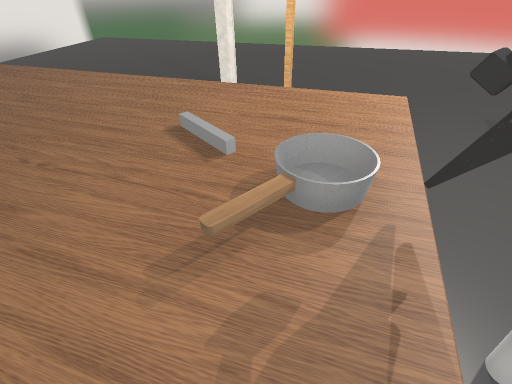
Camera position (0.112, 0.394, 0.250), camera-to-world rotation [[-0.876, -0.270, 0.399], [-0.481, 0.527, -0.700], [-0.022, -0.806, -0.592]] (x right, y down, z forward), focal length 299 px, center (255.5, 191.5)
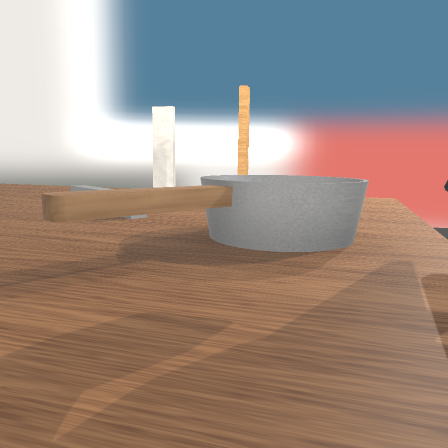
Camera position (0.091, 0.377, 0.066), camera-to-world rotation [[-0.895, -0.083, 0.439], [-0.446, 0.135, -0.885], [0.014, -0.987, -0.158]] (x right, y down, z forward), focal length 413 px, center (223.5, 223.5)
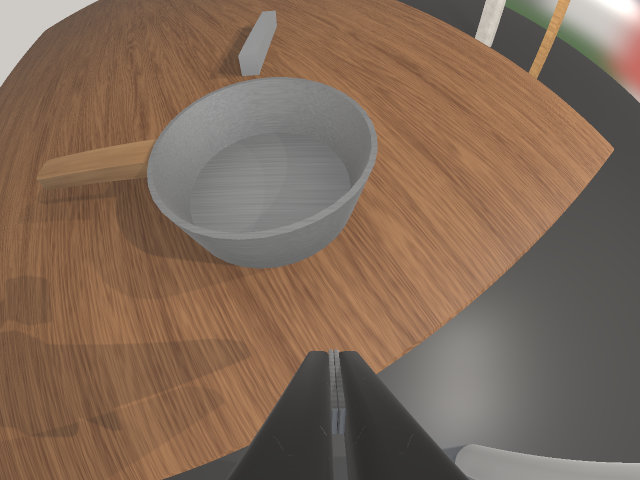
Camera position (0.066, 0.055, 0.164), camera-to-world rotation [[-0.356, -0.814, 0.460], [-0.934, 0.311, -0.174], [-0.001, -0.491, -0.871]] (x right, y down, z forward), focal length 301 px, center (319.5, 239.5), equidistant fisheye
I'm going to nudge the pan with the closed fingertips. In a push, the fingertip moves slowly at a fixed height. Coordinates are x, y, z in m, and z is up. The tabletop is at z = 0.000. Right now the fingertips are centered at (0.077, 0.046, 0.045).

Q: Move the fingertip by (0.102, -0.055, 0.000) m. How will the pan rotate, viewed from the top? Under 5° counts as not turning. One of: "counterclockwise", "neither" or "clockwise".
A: counterclockwise

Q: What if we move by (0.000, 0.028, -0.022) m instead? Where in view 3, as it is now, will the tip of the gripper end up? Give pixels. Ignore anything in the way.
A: (274, 384)

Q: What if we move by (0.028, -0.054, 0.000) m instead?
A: (420, 254)
